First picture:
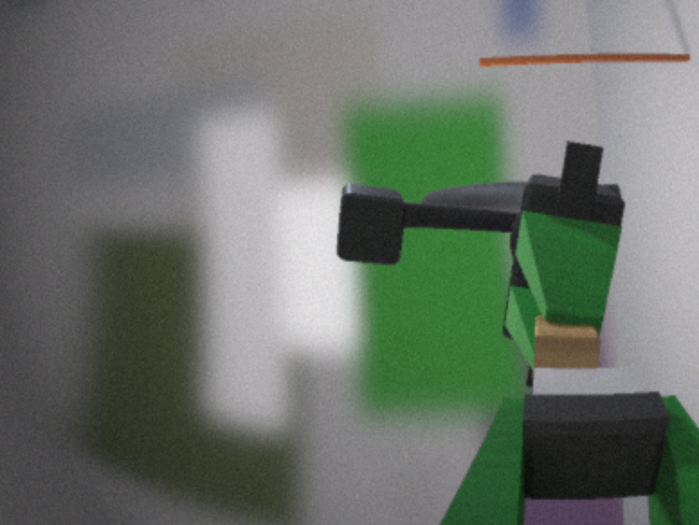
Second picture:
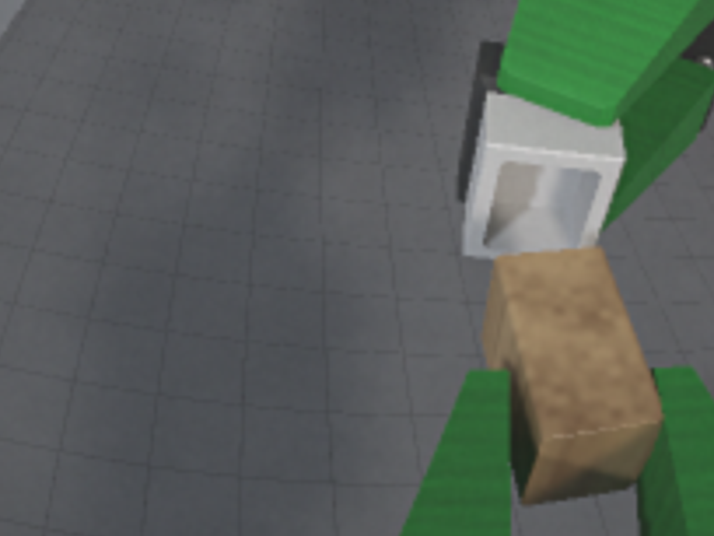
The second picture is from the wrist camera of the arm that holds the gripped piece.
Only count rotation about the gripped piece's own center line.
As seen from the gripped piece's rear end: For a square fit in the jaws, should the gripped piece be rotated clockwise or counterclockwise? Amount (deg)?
Counterclockwise, 6 degrees

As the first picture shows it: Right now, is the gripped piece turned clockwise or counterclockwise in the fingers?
Counterclockwise

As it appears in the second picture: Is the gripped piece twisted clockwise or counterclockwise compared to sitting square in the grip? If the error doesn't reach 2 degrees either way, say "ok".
Clockwise
